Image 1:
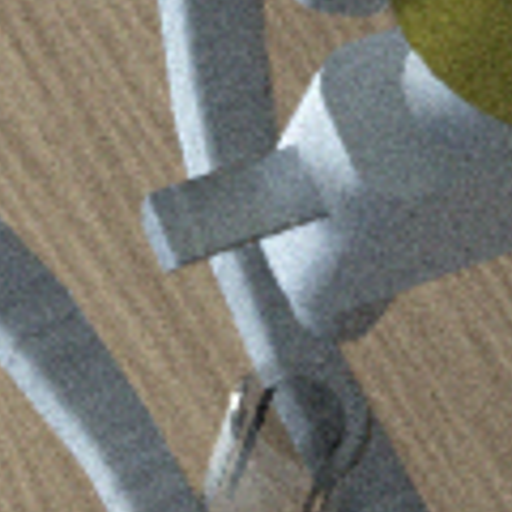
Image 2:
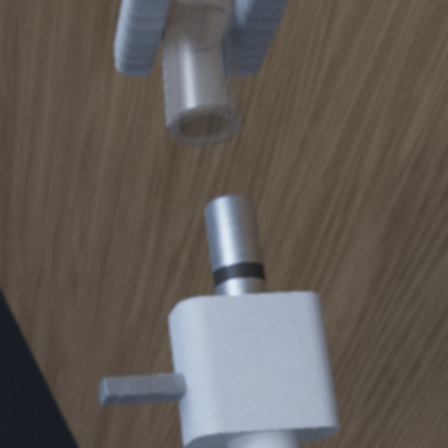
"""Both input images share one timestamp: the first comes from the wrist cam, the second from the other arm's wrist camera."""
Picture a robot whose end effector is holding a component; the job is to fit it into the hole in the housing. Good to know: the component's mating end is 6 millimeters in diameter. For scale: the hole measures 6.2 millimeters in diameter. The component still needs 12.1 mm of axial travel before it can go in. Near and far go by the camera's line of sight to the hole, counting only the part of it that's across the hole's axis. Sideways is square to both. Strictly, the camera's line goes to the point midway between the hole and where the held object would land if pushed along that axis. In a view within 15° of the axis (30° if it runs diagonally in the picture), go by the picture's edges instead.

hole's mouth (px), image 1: (301, 419)
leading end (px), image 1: (335, 300)
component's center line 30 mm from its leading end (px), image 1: (481, 78)
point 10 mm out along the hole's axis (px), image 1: (327, 356)
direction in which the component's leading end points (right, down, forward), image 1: [-0.19, 0.22, 0.96]
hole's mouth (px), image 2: (205, 128)
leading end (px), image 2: (229, 204)
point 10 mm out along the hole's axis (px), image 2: (211, 199)
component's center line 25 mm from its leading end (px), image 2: (256, 405)
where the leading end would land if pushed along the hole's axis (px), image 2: (222, 117)
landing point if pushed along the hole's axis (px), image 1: (303, 378)
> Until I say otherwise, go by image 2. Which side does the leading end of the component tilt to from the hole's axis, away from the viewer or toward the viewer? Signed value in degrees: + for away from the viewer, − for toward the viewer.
-4.8
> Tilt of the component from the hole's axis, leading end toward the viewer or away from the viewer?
toward
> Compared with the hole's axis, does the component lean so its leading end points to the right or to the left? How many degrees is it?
left, 2.8°
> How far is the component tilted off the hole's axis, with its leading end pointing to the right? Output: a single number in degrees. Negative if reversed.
-2.8
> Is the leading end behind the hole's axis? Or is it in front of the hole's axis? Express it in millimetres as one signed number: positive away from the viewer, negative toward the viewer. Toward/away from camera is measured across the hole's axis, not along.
-2
